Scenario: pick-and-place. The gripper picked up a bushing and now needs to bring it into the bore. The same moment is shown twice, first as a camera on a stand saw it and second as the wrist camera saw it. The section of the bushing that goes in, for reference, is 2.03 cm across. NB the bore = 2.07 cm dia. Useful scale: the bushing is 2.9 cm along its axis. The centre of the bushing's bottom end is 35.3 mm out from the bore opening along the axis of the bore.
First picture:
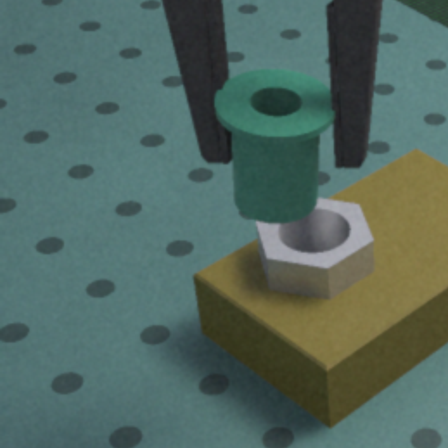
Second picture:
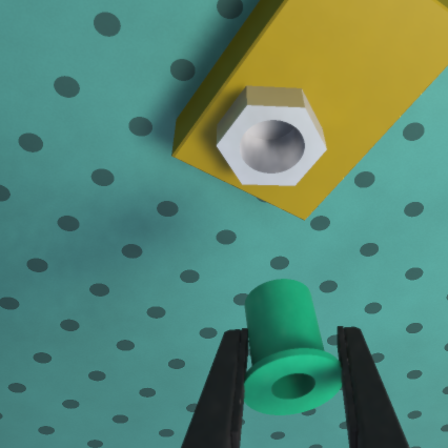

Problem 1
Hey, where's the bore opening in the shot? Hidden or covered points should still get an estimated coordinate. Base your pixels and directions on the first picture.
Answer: [314, 230]

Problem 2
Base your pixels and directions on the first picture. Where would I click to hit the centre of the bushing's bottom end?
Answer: [276, 197]

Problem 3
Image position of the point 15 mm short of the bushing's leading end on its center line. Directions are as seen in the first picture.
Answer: [276, 148]

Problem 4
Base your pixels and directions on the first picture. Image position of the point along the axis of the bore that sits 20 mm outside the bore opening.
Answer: [310, 173]

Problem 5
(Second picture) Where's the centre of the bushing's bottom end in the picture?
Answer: [278, 301]

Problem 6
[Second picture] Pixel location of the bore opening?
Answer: [272, 147]

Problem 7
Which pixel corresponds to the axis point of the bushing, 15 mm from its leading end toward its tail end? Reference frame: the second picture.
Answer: [285, 343]

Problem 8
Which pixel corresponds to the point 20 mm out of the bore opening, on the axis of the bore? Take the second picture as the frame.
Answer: [276, 187]

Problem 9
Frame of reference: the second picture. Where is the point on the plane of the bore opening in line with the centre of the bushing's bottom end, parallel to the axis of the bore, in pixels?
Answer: [271, 222]

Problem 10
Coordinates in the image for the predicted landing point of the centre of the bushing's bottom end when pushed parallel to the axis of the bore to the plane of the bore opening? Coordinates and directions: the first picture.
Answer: [285, 303]

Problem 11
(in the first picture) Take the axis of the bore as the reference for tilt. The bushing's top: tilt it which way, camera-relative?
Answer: Away from the camera.

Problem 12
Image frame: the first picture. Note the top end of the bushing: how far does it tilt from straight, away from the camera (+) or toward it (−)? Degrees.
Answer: -2°

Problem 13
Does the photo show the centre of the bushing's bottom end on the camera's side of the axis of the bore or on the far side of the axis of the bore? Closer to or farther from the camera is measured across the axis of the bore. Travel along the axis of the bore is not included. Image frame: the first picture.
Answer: Camera's side

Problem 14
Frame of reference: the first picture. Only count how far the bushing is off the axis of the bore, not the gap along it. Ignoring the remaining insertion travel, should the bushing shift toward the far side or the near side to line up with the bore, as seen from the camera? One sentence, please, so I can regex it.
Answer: It should shift toward the far side.
